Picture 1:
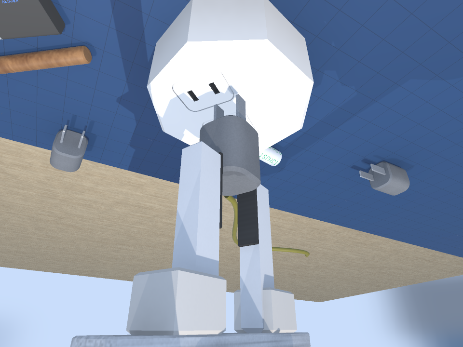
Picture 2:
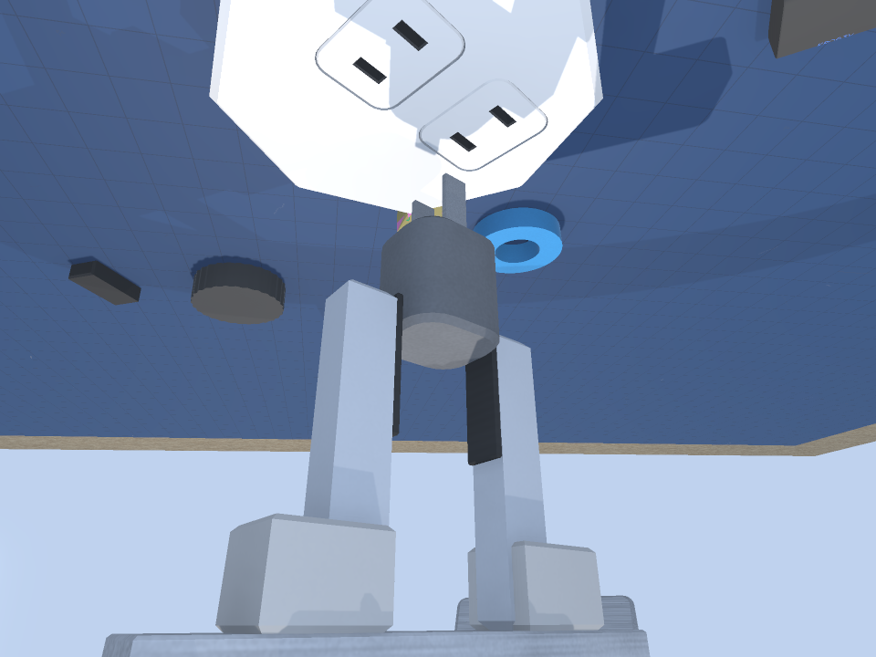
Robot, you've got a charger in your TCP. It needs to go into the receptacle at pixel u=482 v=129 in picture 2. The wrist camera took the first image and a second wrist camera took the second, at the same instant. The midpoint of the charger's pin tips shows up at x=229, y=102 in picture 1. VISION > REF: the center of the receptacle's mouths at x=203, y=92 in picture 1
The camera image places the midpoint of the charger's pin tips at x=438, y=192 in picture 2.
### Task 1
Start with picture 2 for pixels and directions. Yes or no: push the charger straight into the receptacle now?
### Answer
No. Tilt the charger's back end 4° away from the viewer, pivoting on its tip. Twist it 9° clockwise, as seen from its back end. Move the charger 12 mm to the right and 8 mm toward the viewer. Then push it straight in.
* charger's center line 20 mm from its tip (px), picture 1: x=229, y=136
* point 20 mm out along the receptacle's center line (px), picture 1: x=201, y=121
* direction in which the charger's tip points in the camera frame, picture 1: [0.00, -0.89, 0.46]
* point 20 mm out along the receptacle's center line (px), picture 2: x=487, y=195
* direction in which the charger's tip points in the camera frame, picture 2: [0.00, -0.89, 0.46]
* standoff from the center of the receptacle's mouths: 12 mm
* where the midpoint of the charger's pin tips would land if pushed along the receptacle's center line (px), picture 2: x=436, y=154
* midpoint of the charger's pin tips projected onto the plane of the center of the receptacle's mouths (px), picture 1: x=229, y=85
